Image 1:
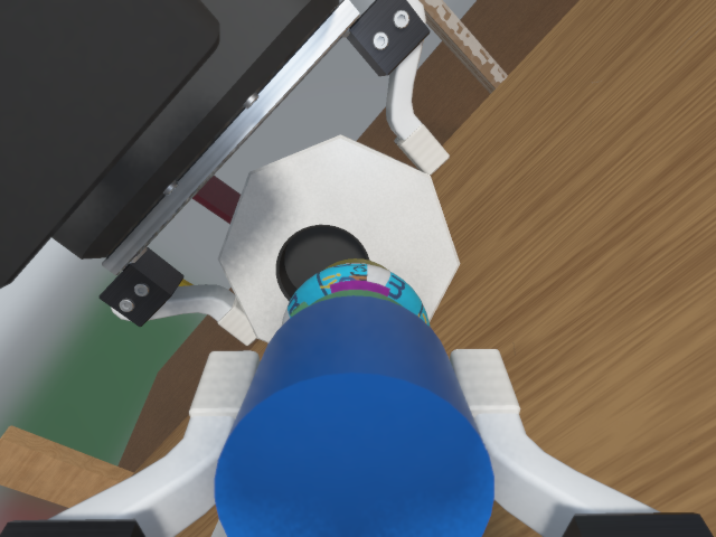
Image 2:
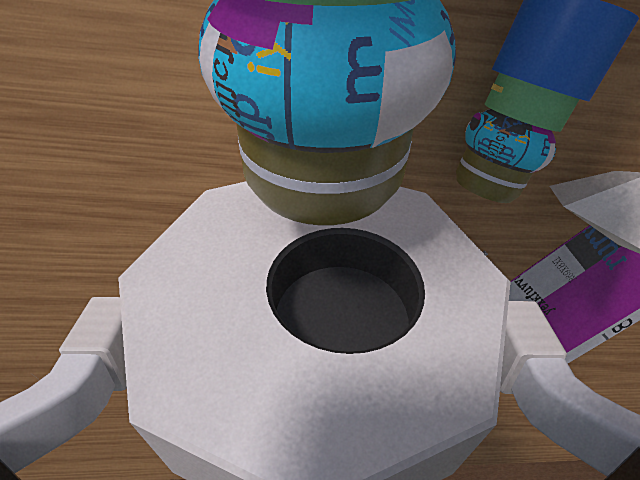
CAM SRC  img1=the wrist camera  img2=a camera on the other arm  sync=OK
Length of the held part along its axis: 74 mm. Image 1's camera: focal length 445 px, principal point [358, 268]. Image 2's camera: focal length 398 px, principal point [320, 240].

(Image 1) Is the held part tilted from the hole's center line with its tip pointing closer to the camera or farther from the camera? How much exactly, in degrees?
0 degrees
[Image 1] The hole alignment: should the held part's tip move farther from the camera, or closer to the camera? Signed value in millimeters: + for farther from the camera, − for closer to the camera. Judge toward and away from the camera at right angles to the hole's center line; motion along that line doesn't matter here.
-3.0
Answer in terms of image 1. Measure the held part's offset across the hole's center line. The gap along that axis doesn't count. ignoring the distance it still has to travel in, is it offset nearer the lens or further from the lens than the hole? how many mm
further from the lens, 3.0 mm
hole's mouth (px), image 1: [323, 271]
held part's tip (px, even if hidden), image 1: [355, 303]
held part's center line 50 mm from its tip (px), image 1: [355, 399]
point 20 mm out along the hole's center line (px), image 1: [318, 292]
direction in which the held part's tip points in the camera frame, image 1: [0.00, -0.28, 0.96]
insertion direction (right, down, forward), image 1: [0.00, -0.28, 0.96]
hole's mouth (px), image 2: [345, 282]
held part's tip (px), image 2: [323, 178]
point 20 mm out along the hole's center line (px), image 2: [352, 205]
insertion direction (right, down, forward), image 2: [-0.02, 0.70, 0.71]
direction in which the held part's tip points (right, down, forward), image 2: [-0.02, 0.70, 0.71]
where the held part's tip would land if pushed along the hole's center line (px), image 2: [321, 243]
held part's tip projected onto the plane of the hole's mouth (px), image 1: [356, 284]
